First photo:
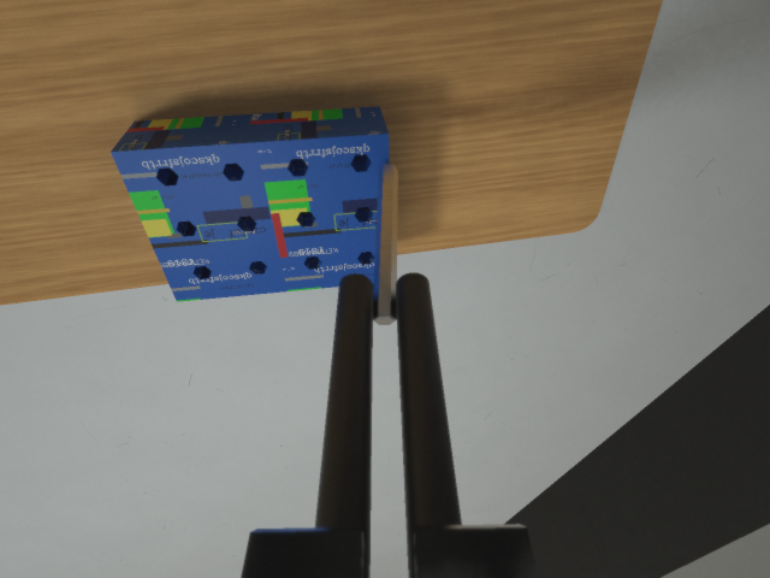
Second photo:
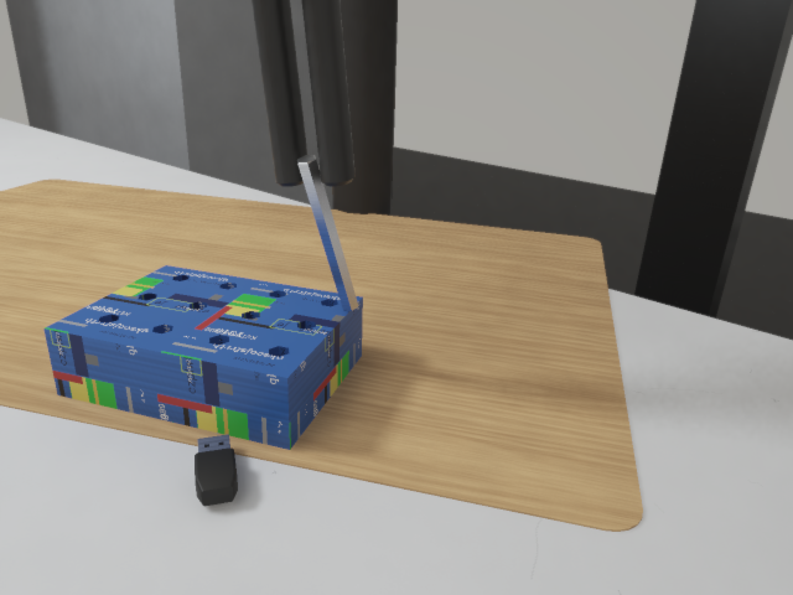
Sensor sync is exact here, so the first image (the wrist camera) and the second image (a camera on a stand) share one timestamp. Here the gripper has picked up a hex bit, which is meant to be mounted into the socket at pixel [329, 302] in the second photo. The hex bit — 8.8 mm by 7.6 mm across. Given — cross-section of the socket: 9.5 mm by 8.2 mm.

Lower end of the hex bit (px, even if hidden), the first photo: [388, 169]
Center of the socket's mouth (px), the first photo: [361, 163]
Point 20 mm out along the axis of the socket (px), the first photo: [365, 184]
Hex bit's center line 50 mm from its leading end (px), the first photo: [385, 259]
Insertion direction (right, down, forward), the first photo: [-0.13, -0.65, 0.75]
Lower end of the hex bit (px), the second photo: [350, 306]
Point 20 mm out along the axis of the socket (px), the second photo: [329, 264]
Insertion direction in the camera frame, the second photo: [-0.04, 0.92, 0.40]
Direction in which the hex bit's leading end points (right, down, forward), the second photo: [0.19, 0.78, 0.59]
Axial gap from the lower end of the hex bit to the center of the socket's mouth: 1 mm
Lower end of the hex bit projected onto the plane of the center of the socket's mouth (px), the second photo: [350, 309]
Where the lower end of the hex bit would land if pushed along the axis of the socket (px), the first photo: [388, 168]

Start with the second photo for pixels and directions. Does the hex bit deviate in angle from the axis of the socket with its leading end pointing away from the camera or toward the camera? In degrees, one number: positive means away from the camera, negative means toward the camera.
13

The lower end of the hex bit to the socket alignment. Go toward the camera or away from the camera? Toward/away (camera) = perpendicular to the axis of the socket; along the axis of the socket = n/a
Away

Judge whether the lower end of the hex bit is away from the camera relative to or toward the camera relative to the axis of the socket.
Toward

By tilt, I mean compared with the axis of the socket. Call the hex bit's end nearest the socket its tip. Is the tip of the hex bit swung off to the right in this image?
Yes.

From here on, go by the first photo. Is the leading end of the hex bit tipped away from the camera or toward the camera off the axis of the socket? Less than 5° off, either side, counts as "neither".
Toward
